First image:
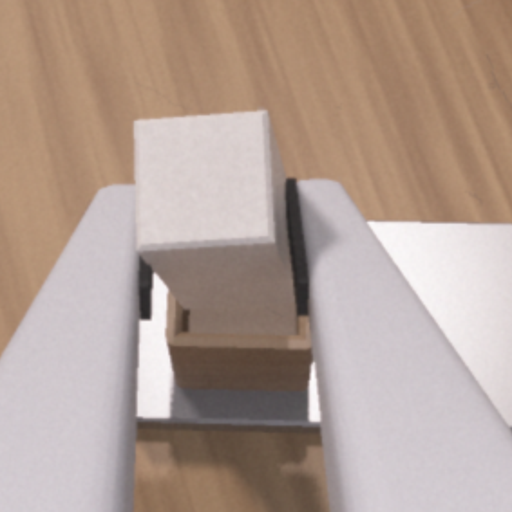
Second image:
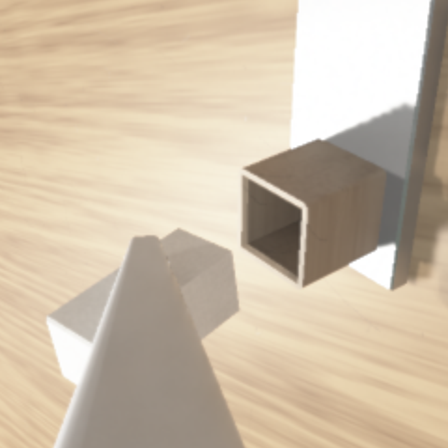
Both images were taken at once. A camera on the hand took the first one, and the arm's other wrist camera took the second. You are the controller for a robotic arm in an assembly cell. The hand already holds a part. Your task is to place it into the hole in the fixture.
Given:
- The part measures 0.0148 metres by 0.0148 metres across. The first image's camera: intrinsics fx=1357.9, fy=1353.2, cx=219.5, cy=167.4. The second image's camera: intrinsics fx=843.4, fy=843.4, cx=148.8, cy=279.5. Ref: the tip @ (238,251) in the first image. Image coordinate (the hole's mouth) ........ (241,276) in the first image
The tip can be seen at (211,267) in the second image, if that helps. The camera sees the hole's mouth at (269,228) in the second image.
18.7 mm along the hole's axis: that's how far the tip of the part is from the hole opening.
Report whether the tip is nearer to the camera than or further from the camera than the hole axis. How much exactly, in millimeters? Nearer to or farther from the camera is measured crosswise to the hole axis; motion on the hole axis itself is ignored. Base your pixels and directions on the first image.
3.3 mm nearer
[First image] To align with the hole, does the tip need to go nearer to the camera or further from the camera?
further
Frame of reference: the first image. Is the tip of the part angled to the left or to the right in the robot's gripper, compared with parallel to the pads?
right
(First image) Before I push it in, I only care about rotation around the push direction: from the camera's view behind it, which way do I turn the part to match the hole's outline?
Clockwise
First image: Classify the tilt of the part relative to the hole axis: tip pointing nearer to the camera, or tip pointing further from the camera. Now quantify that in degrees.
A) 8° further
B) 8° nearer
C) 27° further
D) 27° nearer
A
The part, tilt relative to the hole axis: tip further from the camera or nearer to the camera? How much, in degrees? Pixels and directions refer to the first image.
8° further
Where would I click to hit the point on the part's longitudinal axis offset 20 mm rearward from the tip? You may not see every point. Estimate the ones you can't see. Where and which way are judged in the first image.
(219,214)
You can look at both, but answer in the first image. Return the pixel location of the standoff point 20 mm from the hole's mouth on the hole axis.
(239,224)
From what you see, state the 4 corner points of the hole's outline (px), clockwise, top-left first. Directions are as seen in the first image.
(186,221), (300,223), (299,333), (181,330)
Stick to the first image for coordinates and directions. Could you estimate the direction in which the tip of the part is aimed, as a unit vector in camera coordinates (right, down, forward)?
[0.12, 0.28, 0.95]
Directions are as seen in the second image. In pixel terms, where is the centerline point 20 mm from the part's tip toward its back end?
(139,318)
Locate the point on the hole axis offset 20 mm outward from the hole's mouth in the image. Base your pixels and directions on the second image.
(196,262)
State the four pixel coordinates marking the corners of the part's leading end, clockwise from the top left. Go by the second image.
(183,229), (232,250), (239,305), (191,282)
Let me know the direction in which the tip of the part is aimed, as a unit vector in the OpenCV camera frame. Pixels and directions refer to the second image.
[0.72, -0.50, 0.48]
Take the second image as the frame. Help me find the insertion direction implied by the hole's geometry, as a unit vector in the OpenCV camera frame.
[0.82, -0.37, 0.44]
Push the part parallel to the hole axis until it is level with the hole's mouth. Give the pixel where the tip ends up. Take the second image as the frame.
(280,235)
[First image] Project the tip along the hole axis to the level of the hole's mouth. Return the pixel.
(240,298)
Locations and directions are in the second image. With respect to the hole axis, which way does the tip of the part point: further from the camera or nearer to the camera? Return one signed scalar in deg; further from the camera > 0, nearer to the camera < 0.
+3
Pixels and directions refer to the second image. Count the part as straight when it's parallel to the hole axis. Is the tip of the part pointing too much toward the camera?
No
